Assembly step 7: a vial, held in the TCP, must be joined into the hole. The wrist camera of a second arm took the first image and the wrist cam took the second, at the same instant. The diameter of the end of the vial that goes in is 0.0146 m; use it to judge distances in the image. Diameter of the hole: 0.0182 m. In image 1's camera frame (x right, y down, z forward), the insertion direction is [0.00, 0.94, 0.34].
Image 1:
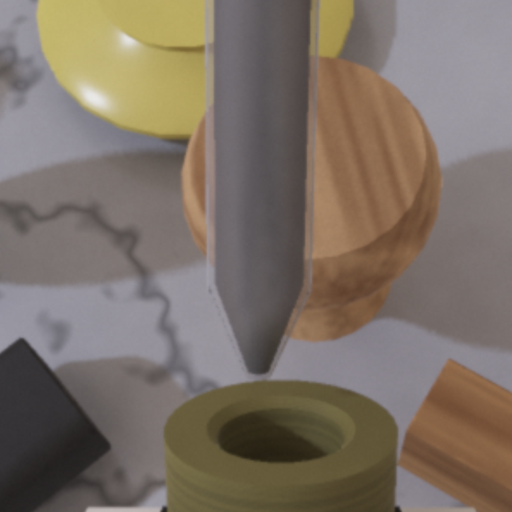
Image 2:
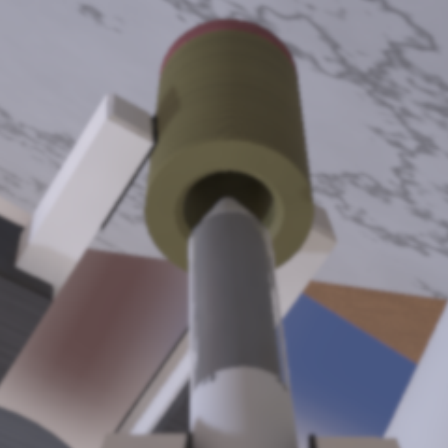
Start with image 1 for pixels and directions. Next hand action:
Tilt the vial's rear end 2 deg to the near side, pivoting on its tip. Shift the vial 3.2 mm right and 4.7 mm to the near side. Then push it straight in.

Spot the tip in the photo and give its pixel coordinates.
(258, 375)

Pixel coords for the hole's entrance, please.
(280, 426)

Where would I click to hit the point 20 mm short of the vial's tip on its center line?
(259, 240)

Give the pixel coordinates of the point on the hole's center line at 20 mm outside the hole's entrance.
(280, 292)

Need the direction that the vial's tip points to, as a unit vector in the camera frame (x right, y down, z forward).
[-0.02, 0.95, 0.30]

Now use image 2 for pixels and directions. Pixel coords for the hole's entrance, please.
(229, 213)

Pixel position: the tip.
(227, 206)

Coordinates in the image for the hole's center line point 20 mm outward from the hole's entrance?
(229, 277)

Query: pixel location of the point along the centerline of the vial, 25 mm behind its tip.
(233, 287)

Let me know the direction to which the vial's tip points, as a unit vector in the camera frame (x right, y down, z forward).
[-0.03, -0.52, 0.85]

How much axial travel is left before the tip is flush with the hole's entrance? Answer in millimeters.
5.8 mm

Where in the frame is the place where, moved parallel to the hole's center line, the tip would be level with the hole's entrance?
(227, 189)

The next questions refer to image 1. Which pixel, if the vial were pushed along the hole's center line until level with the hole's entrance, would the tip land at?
(258, 412)
